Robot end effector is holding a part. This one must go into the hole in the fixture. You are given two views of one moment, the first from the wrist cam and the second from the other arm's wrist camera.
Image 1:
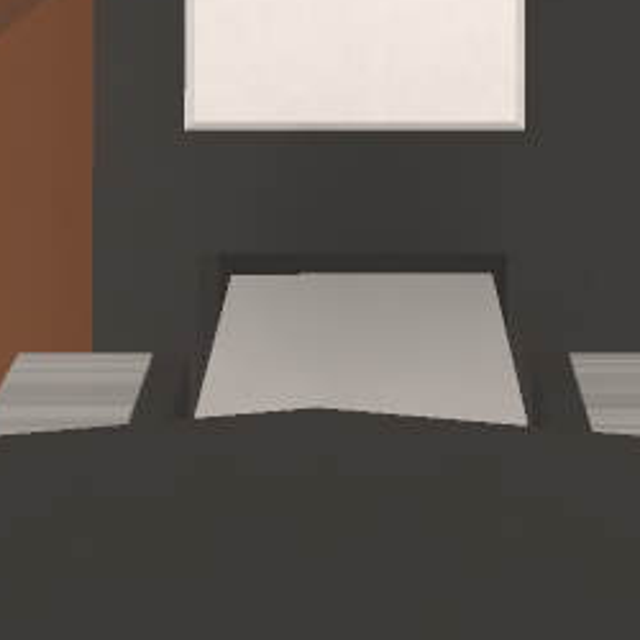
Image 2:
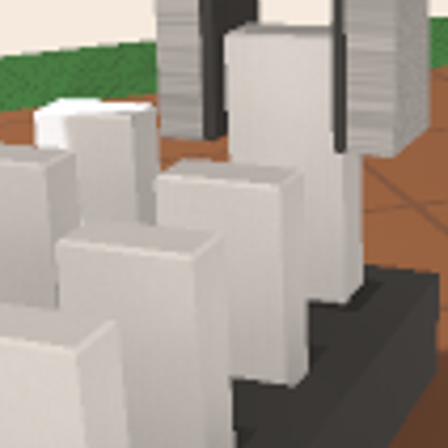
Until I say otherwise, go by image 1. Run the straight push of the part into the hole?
Yes. It's lined up and straight, so push it straight in.
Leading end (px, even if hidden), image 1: [361, 332]
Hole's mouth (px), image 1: [360, 347]
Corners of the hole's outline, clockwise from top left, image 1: [198, 253], [523, 253], [523, 442], [197, 442]
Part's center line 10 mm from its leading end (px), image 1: [361, 388]
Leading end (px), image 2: [299, 289]
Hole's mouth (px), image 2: [302, 287]
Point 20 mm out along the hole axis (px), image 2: [300, 172]
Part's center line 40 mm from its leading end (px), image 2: [292, 49]
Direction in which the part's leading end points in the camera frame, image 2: [0.02, 0.91, 0.42]
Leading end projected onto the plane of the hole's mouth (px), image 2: [299, 290]
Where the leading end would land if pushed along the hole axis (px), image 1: [361, 330]
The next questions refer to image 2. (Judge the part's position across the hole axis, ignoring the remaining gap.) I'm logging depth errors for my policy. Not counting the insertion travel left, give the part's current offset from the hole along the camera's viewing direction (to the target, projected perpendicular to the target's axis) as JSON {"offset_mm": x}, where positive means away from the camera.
{"offset_mm": -1.1}
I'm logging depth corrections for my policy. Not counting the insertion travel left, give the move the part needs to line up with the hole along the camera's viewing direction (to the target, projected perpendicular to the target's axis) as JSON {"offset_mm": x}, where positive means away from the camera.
{"offset_mm": 1.1}
